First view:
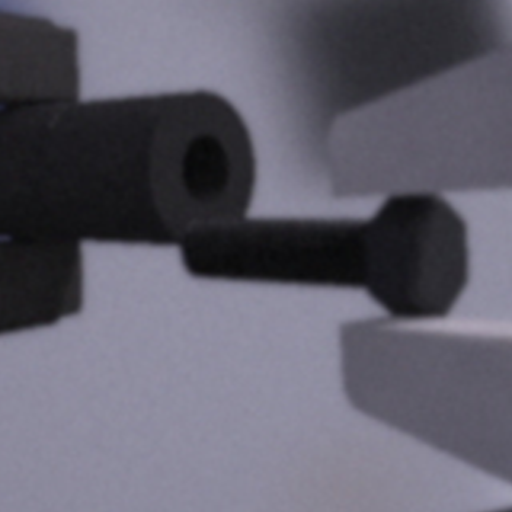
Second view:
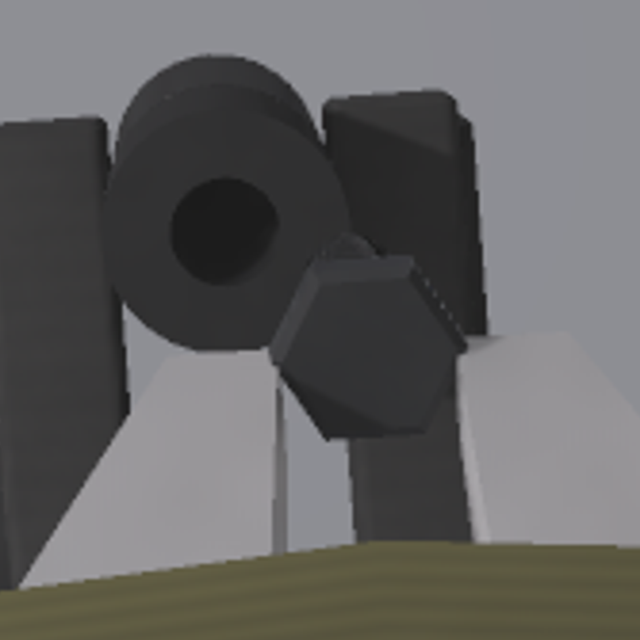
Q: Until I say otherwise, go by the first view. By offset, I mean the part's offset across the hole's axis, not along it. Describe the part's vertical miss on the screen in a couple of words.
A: Too far down

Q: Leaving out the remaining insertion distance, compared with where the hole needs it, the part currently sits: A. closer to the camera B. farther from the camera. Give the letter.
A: A

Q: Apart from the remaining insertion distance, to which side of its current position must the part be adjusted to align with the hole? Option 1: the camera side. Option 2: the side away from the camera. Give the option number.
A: 2
